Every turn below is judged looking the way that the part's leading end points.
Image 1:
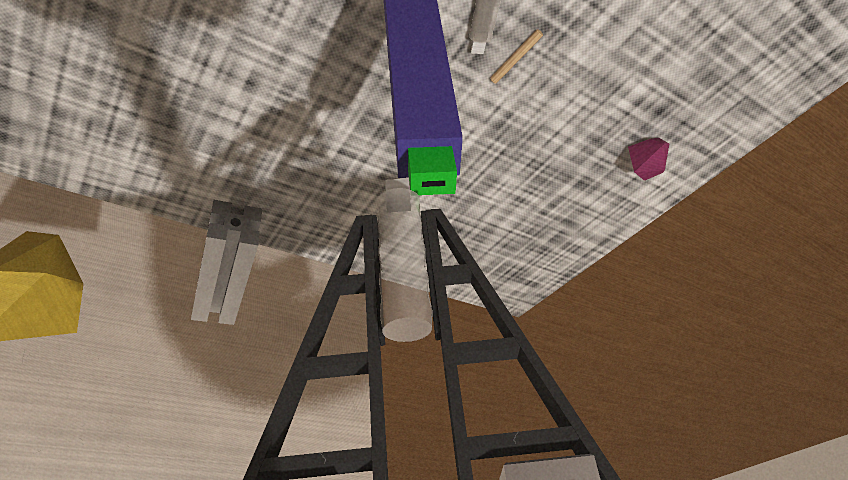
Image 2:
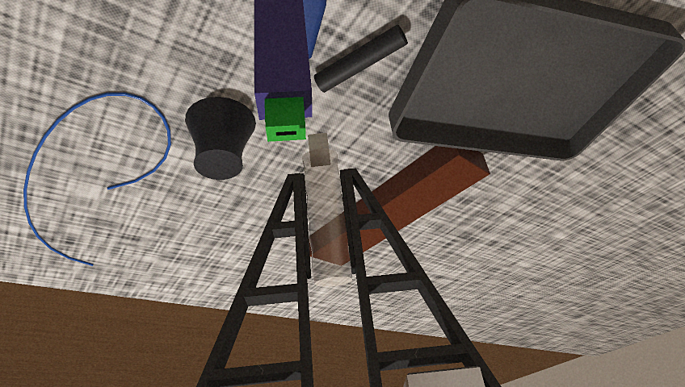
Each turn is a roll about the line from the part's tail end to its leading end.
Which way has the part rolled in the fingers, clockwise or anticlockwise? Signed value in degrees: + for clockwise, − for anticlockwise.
0
